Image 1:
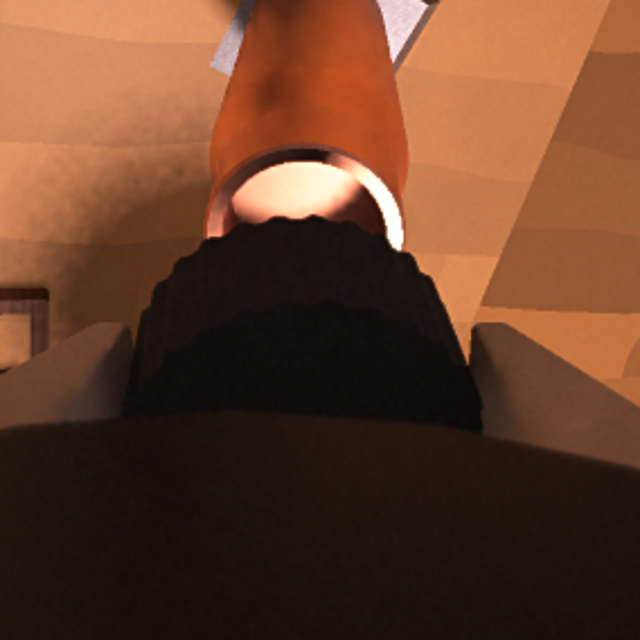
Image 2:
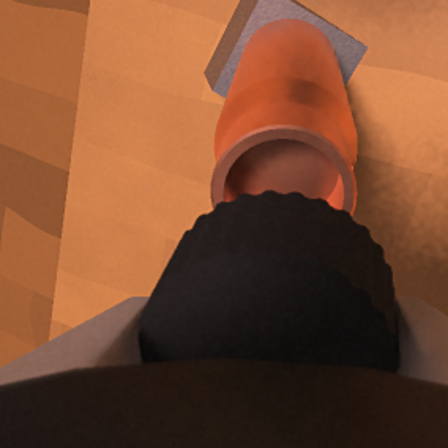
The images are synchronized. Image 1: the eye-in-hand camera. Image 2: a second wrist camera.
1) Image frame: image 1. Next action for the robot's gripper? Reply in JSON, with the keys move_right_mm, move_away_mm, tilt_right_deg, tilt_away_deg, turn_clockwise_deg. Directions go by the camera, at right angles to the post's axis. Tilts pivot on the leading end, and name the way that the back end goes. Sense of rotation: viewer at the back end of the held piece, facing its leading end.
{"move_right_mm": 0.3, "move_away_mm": 2.0, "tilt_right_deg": -6, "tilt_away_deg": 1, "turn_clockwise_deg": 0}
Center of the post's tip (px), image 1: (304, 238)
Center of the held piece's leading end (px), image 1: (295, 354)
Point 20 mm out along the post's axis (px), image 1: (299, 321)
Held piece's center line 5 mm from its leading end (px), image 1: (298, 384)
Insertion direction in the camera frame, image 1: [0.00, -0.46, 0.89]
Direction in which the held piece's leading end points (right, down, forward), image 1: [-0.10, -0.45, 0.89]
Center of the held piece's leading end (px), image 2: (281, 292)
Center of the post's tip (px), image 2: (283, 196)
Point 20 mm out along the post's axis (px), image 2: (281, 249)
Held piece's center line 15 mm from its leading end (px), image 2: (266, 360)
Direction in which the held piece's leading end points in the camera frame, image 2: [0.10, -0.47, 0.88]
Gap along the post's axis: 29.2 mm
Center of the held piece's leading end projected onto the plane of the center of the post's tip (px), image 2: (284, 206)
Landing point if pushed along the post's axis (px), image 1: (303, 225)
